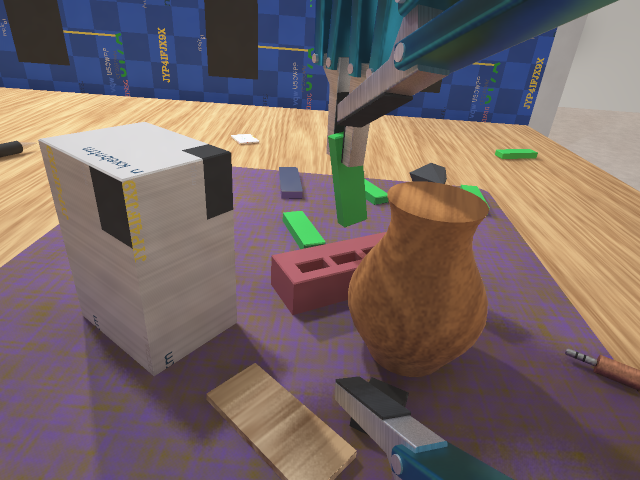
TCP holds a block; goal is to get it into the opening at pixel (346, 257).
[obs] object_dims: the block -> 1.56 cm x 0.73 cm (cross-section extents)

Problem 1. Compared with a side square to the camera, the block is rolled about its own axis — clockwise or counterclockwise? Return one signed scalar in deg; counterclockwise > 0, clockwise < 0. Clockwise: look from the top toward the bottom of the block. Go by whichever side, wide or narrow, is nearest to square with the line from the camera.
30
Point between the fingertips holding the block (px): (344, 159)

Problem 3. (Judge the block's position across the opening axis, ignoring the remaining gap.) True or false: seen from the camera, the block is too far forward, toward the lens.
False

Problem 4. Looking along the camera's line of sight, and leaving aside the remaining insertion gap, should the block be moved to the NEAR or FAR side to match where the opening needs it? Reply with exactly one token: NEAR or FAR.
NEAR

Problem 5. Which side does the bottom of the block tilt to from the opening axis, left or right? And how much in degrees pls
11° right
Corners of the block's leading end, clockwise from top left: (339, 224), (360, 216), (365, 220), (344, 227)

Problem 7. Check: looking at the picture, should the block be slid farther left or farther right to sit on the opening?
Farther left

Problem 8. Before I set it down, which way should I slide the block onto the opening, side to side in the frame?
Left
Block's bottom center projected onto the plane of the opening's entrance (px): (349, 250)
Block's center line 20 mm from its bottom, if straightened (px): (356, 189)
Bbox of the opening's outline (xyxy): [330, 251, 363, 264]
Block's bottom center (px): (352, 222)
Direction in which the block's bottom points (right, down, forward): [0.11, 0.87, 0.47]
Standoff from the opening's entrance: 19.4 mm
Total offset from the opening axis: 7.9 mm
